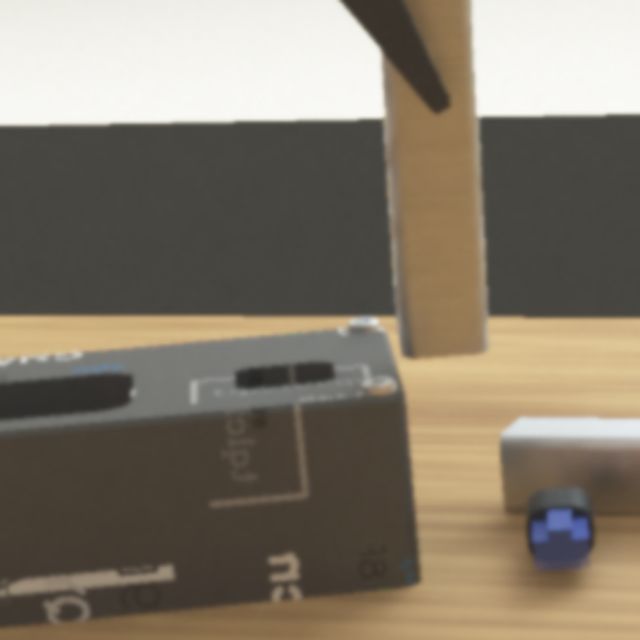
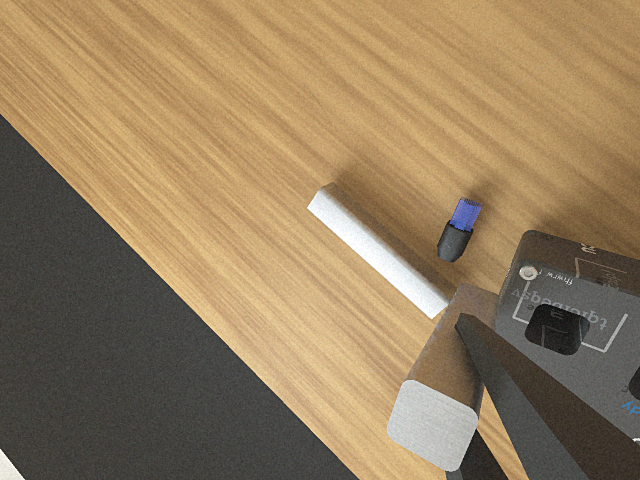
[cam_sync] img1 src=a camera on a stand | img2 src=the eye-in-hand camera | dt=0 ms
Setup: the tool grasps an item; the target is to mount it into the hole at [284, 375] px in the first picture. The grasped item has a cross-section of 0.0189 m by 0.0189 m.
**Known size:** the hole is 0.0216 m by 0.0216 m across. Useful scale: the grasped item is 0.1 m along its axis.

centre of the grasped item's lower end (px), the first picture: [442, 339]
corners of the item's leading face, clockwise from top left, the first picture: [396, 325], [482, 318], [490, 353], [402, 360]
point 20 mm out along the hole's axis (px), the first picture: [275, 284]
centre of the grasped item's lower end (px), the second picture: [474, 306]
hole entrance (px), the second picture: [555, 329]
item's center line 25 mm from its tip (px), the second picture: [467, 323]
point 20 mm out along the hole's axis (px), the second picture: [556, 355]
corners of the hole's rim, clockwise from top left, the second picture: [538, 300], [594, 320], [572, 358], [521, 338]
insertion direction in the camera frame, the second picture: [0.48, -0.33, 0.81]
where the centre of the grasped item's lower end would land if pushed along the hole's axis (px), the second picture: [476, 301]
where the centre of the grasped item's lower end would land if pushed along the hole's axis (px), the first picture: [444, 359]
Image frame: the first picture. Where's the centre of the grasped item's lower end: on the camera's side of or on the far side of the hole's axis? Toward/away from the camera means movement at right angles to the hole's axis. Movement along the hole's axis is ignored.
far side
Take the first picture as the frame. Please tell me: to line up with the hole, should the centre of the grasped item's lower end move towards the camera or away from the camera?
towards
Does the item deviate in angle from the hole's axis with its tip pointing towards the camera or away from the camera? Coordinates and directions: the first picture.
away
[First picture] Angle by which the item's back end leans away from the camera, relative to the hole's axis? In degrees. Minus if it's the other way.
-12
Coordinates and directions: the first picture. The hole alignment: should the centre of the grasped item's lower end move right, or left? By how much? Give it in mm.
35 mm left
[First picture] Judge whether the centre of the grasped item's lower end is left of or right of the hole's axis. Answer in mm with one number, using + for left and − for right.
-35
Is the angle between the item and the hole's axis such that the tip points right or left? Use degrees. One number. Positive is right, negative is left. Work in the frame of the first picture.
-1
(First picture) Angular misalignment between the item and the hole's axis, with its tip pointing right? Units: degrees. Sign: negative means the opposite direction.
-1
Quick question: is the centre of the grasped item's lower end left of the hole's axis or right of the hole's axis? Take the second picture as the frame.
left
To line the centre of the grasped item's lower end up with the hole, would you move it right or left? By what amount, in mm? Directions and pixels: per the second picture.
34 mm right
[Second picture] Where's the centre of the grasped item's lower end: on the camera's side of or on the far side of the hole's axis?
camera's side
